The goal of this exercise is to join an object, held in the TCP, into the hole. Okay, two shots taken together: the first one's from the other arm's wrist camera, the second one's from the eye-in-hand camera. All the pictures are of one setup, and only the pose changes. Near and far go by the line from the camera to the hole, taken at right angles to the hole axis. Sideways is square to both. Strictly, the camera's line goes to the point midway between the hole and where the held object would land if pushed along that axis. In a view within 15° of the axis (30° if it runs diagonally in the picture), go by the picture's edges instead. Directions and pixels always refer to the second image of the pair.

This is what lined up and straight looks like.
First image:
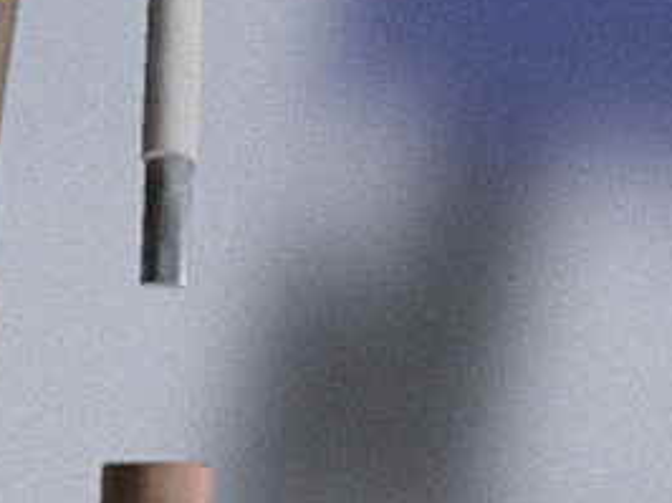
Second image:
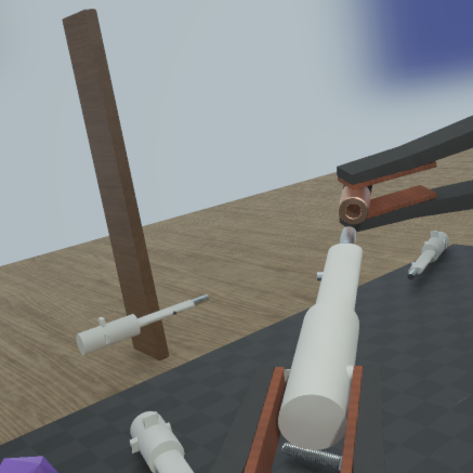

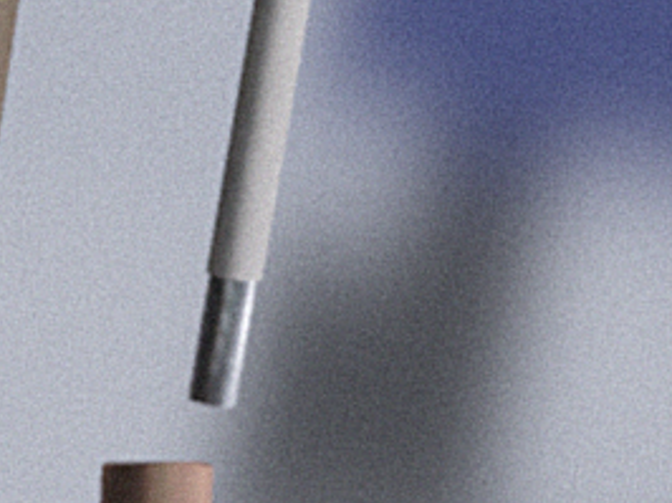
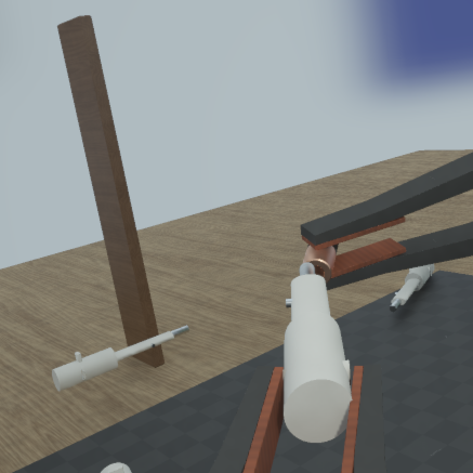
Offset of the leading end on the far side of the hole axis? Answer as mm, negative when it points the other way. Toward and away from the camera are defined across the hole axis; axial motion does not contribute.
-4

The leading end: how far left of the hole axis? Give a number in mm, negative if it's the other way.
3
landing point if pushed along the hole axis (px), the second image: (309, 260)

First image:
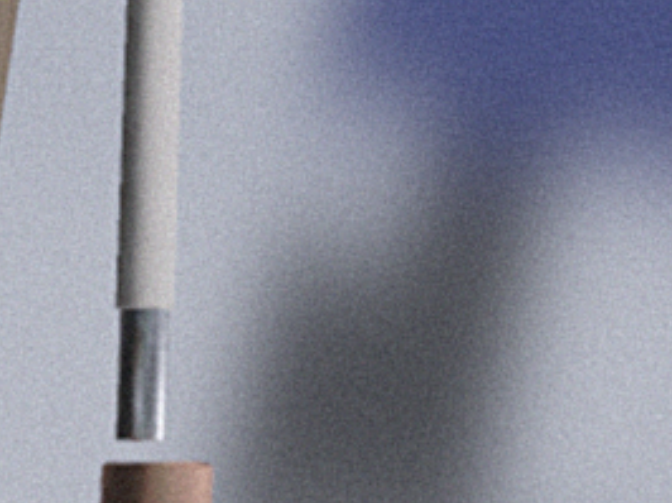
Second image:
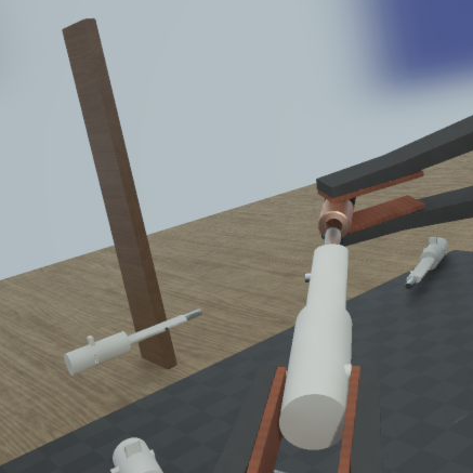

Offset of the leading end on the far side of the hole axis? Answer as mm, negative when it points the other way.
2
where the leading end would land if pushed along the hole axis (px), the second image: (333, 231)

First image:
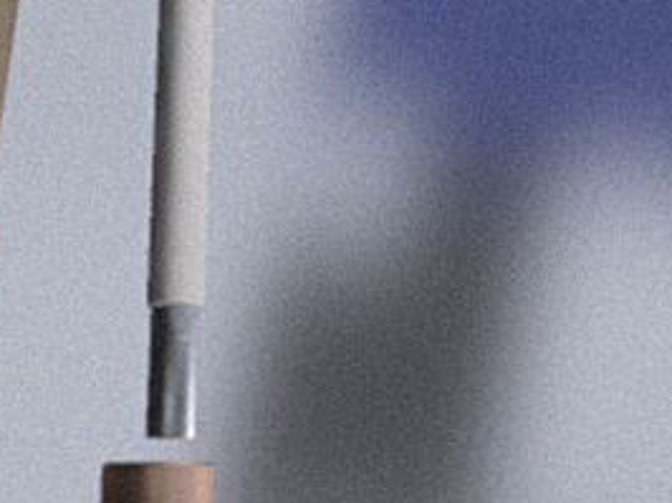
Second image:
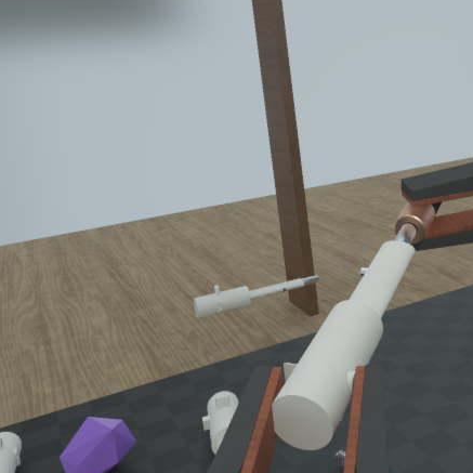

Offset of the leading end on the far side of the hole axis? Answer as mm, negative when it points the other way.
-1
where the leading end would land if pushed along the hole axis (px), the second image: (410, 227)

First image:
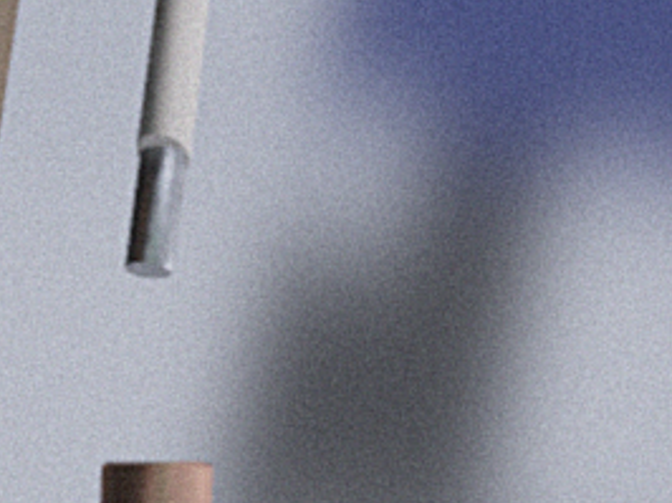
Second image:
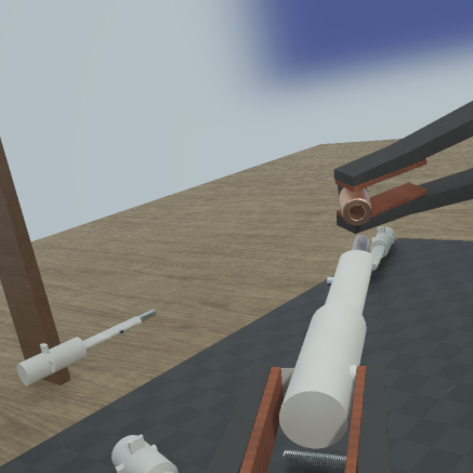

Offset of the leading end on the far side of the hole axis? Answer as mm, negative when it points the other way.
2

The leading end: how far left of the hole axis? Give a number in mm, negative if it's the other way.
0
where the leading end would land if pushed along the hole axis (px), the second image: (356, 217)
